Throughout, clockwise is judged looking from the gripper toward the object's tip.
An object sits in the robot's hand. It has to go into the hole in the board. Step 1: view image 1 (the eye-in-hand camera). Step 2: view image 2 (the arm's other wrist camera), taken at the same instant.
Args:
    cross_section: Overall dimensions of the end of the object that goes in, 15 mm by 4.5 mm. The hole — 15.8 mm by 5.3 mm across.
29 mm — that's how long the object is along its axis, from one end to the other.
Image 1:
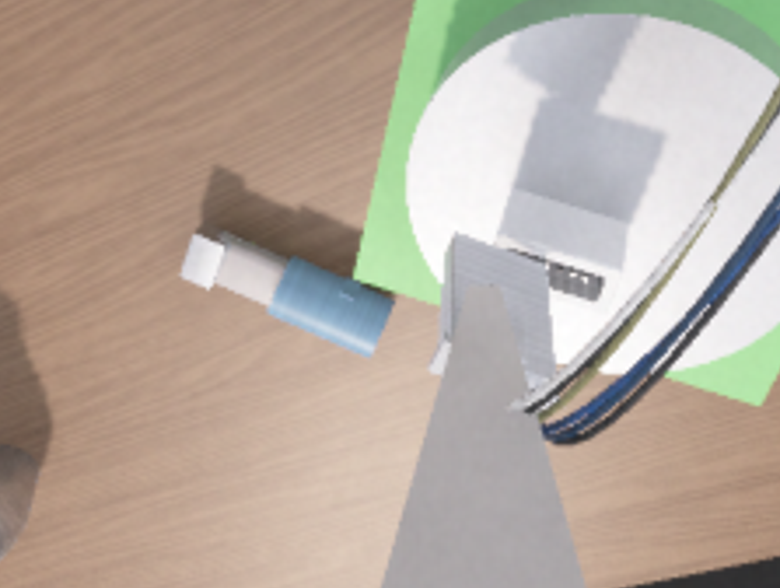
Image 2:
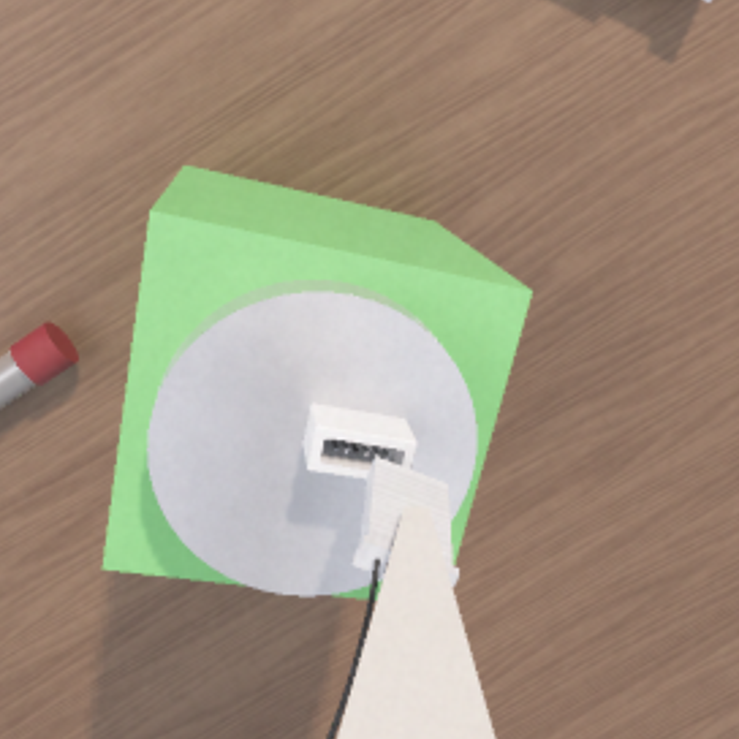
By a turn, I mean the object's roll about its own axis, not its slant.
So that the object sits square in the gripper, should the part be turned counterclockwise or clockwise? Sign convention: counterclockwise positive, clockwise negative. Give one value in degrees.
+24
